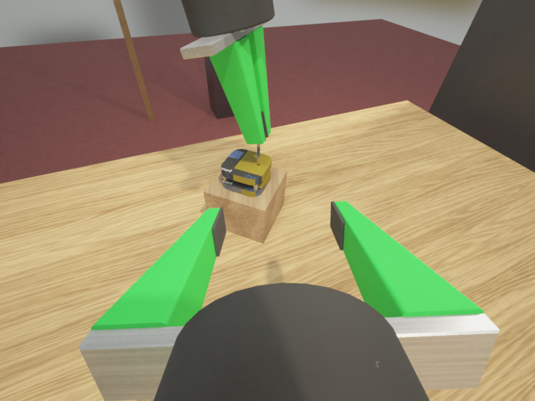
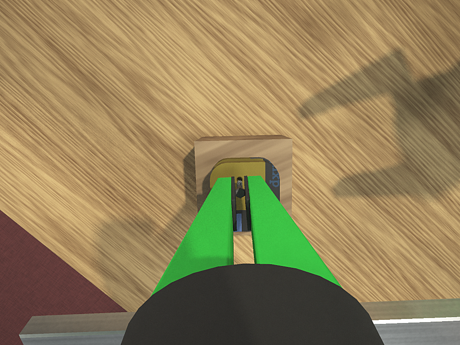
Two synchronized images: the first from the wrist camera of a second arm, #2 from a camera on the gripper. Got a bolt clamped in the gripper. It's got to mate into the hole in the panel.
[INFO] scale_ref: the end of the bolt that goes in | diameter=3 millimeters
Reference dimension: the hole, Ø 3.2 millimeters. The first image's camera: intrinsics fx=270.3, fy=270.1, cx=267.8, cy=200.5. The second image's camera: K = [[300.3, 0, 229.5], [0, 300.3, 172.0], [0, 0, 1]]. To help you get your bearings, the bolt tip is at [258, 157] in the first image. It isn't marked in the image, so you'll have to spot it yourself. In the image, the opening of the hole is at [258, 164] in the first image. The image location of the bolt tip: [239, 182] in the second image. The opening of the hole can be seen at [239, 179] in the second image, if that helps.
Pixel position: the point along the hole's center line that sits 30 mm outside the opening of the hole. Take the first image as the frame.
[258, 137]
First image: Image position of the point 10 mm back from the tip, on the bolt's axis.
[258, 148]
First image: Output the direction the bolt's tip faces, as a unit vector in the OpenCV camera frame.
[-0.04, 0.71, 0.71]
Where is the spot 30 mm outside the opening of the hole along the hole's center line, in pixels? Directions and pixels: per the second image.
[240, 192]
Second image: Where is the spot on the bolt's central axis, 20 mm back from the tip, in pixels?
[240, 191]
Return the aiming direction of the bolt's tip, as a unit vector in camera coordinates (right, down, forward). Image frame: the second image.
[0.02, -0.18, 0.98]
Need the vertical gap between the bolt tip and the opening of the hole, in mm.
7.9 mm
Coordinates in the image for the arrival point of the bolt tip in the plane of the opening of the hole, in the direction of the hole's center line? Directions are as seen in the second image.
[239, 179]
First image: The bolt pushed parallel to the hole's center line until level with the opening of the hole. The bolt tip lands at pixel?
[258, 164]
